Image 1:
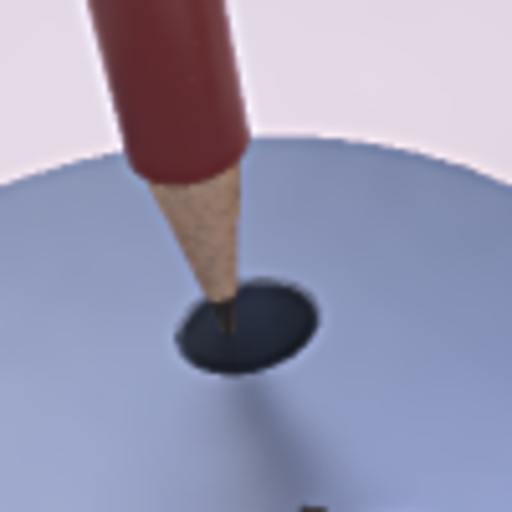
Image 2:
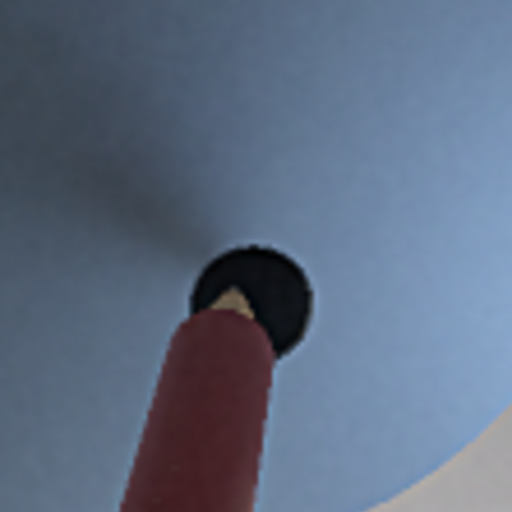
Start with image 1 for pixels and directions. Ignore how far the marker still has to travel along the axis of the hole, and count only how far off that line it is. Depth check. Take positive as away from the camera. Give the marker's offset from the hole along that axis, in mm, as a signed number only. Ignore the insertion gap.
-3.1
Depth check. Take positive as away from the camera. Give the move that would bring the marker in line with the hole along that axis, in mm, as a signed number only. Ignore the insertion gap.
+3.1
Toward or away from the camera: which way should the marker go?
Away from the camera
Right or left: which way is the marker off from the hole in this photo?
It's off to the left.
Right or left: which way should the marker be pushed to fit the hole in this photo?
It should be pushed to the right.
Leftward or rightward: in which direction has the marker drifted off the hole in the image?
Leftward
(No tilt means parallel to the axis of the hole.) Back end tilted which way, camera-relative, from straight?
Toward the camera.
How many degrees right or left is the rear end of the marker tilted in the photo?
2° right.
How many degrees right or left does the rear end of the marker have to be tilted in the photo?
2° left.
